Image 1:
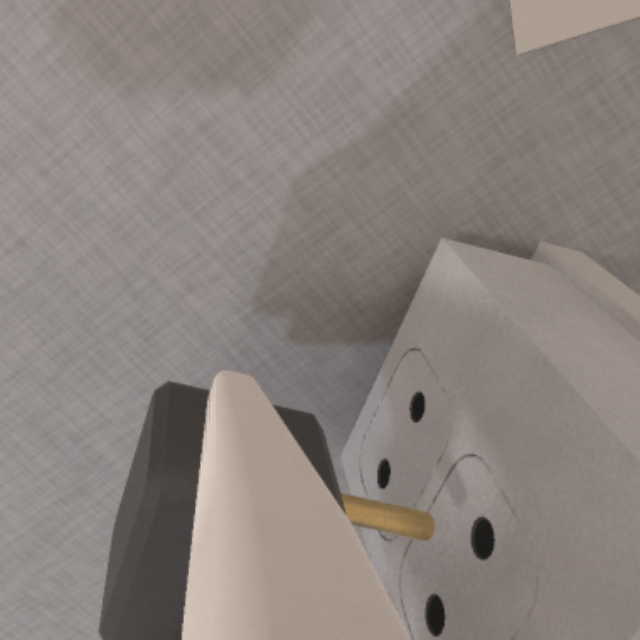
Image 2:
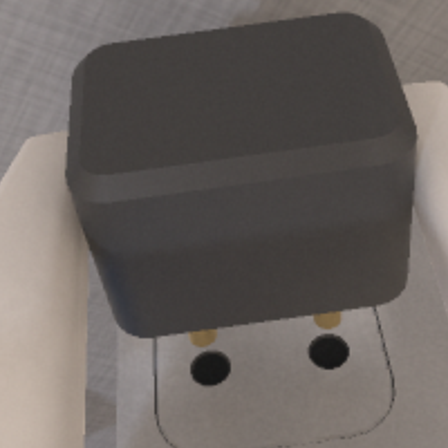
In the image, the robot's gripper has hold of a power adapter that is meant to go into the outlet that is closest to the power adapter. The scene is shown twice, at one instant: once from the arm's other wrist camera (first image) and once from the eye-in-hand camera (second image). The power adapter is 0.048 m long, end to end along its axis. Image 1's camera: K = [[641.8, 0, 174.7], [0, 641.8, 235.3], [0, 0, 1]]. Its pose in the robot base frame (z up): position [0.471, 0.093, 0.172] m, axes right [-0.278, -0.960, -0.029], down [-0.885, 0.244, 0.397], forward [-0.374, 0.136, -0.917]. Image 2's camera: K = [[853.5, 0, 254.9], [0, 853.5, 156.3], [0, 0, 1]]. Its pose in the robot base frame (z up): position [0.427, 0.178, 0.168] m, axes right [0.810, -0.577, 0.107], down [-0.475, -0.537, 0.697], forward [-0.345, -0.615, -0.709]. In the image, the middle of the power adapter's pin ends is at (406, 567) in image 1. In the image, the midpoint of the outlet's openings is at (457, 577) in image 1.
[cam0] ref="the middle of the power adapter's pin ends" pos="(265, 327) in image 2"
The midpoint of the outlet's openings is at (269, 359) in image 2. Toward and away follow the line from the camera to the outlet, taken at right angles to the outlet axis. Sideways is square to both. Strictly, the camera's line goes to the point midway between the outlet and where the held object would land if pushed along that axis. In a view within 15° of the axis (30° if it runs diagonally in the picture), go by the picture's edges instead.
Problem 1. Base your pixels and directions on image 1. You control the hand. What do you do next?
It's lined up and straight, so push it straight in.
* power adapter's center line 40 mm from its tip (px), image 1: (174, 518)
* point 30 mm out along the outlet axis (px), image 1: (287, 541)
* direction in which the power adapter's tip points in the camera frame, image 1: [0.97, 0.24, 0.07]
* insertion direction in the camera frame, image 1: [0.97, 0.24, 0.07]
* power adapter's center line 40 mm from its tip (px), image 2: (239, 137)
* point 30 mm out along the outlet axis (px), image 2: (253, 239)
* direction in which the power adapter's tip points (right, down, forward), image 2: [0.09, 0.70, 0.71]
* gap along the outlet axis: 9 mm
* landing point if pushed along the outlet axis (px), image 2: (270, 360)
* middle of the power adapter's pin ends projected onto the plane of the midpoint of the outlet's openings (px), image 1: (458, 578)
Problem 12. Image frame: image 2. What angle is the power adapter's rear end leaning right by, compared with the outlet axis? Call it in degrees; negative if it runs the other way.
0.0
